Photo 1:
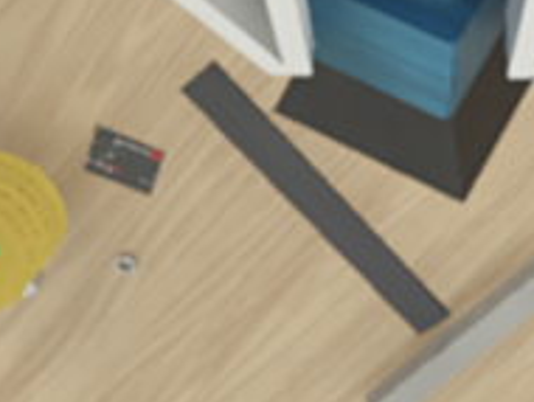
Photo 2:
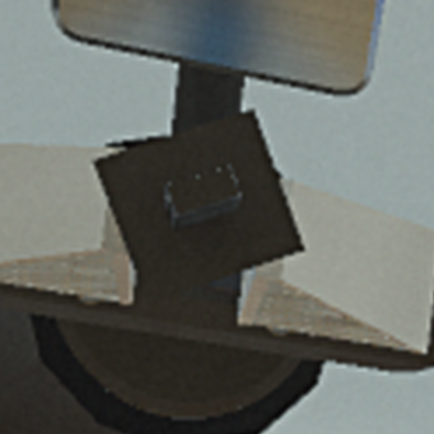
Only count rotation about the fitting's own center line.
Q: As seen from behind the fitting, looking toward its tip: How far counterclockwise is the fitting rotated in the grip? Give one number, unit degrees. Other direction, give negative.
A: -28

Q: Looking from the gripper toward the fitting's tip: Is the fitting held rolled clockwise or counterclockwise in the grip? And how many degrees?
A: 28° clockwise

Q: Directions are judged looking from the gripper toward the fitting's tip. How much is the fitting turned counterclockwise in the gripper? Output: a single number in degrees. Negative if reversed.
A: -28

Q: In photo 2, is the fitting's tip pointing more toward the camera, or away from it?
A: toward
